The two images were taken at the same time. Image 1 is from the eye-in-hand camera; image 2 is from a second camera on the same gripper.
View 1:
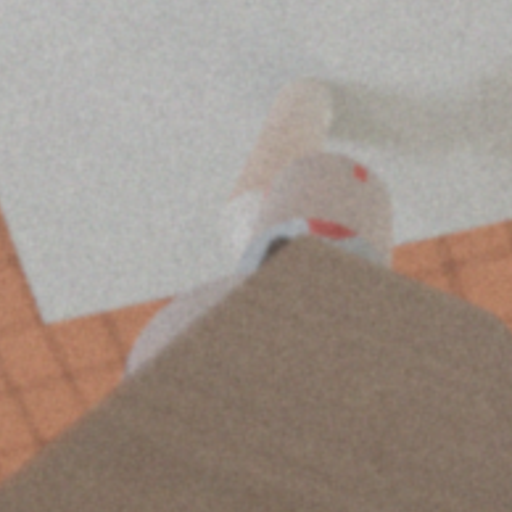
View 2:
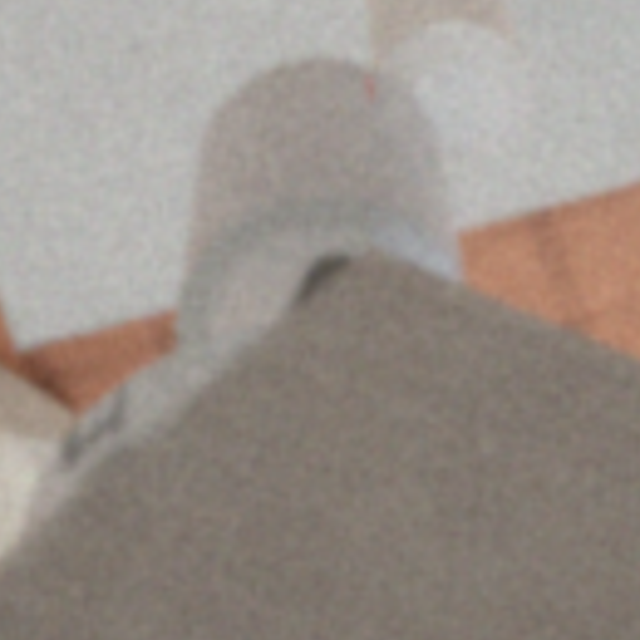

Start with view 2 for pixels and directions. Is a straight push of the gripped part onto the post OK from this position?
No. Shift the gripped part 9 mm right and 3 mm towards the camera. Then push it straight on.
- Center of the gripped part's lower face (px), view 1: [327, 215]
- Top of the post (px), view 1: [257, 235]
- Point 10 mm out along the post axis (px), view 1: [245, 268]
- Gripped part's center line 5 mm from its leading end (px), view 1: [324, 231]
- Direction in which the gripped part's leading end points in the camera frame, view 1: [0.06, -0.32, 0.95]
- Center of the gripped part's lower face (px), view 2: [320, 173]
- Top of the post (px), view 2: [455, 108]
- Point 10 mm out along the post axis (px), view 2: [467, 169]
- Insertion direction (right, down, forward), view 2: [-0.06, -0.37, 0.93]
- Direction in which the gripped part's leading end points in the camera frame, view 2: [-0.06, -0.37, 0.93]
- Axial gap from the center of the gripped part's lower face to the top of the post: 2 mm
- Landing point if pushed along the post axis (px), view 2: [320, 162]
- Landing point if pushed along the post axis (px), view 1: [328, 210]
